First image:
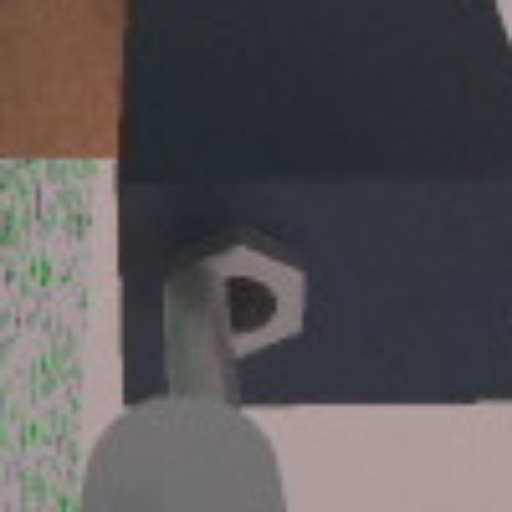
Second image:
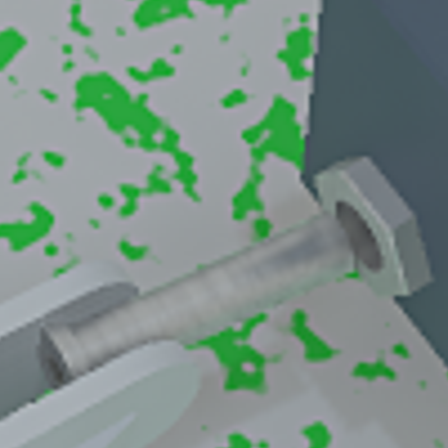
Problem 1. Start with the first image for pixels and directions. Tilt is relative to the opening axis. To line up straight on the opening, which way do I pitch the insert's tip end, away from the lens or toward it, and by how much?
Toward the lens, 5°
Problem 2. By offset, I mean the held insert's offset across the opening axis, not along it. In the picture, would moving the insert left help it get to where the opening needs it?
No
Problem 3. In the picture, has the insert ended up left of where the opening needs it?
Yes
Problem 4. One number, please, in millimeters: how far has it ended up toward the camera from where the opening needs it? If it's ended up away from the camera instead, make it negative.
+2.8 mm
